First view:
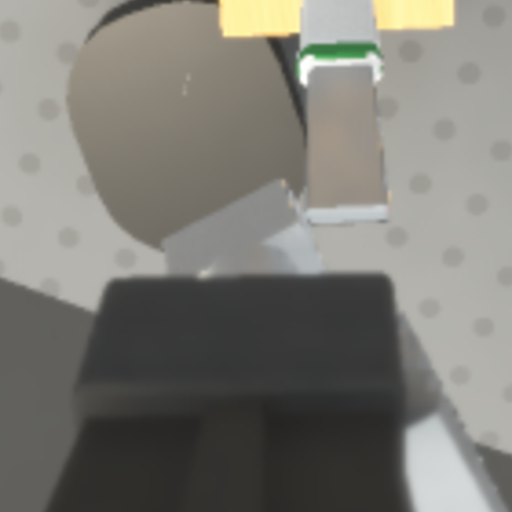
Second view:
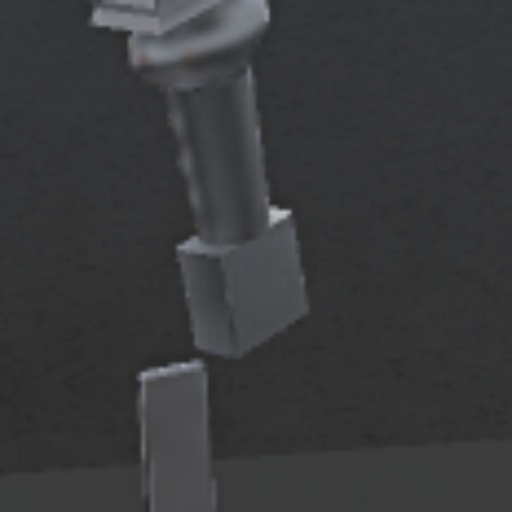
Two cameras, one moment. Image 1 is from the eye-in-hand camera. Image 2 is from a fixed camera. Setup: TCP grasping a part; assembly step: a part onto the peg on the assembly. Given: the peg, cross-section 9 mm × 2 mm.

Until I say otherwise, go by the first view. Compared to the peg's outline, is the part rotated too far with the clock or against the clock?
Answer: against

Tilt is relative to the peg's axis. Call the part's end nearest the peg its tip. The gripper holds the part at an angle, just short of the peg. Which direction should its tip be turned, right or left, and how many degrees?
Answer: Right, 7.9 degrees

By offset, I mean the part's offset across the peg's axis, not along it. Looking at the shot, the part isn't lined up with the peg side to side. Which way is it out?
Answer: Left

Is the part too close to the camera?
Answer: No.

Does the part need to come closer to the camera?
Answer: Yes.

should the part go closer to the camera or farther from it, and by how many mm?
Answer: closer to the camera, 1.6 mm
